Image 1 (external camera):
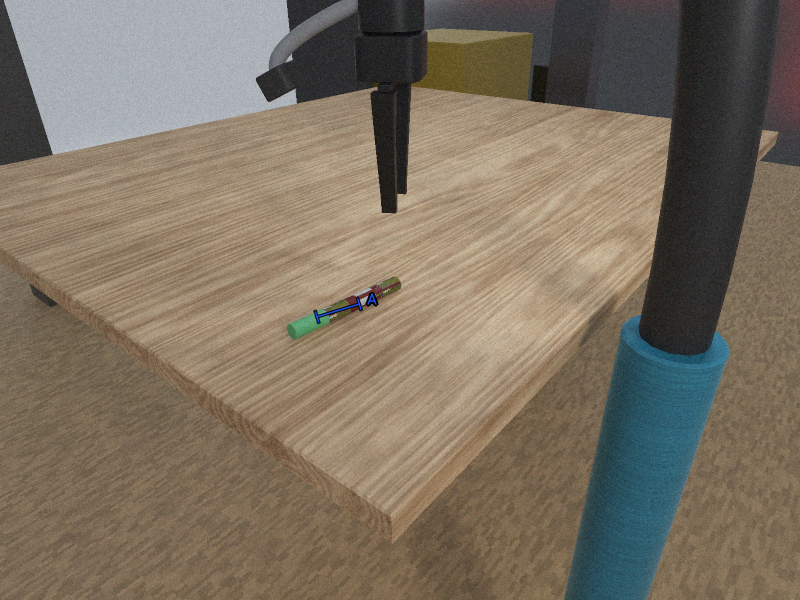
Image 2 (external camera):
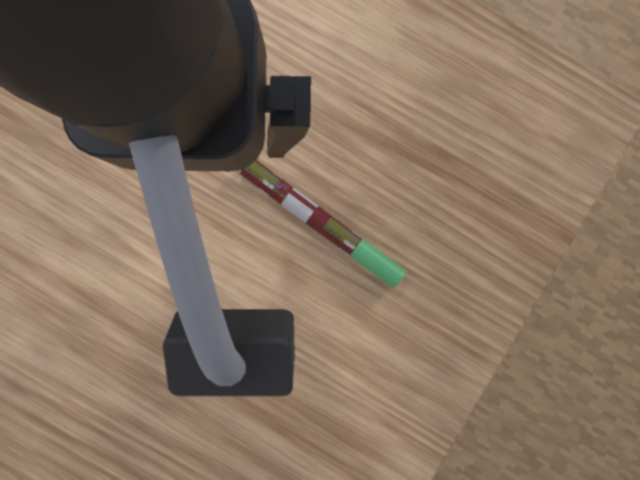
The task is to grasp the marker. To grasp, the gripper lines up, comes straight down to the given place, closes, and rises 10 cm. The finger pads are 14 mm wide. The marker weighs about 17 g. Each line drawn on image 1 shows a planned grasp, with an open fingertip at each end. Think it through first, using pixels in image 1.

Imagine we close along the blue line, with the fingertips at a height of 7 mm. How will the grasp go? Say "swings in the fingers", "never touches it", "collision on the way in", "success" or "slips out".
Open fingertips: (317, 316) and (359, 304)
Way in: a finger hits the marker at (315, 314).
Answer: collision on the way in
